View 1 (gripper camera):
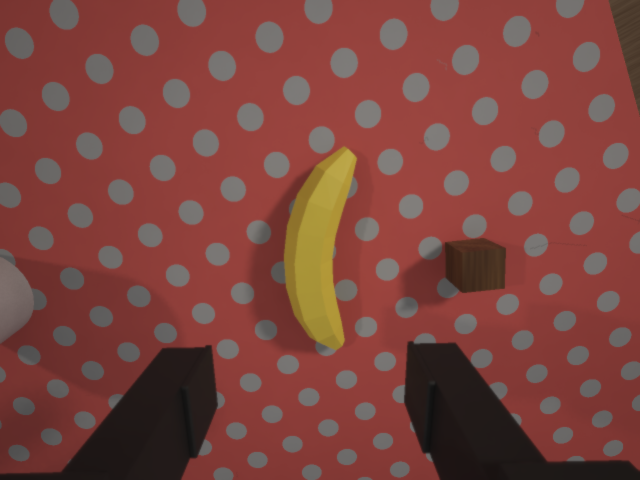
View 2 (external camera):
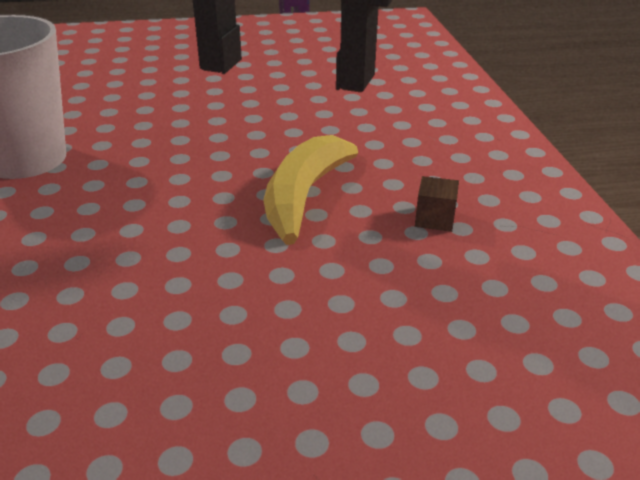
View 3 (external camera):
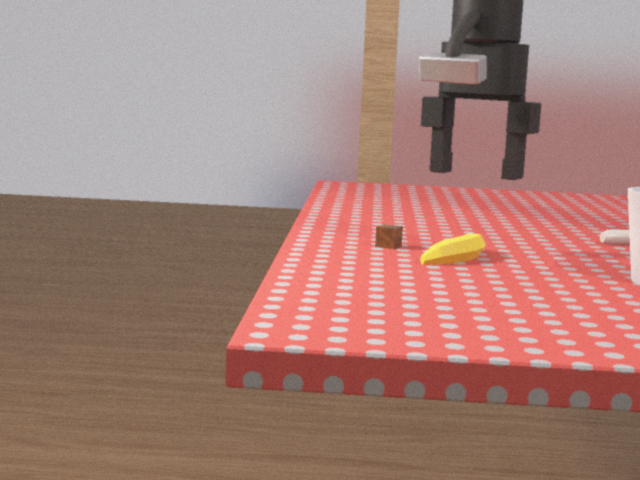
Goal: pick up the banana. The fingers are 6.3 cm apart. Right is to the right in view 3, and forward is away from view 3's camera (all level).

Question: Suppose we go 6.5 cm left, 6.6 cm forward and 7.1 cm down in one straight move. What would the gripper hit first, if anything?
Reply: Nothing
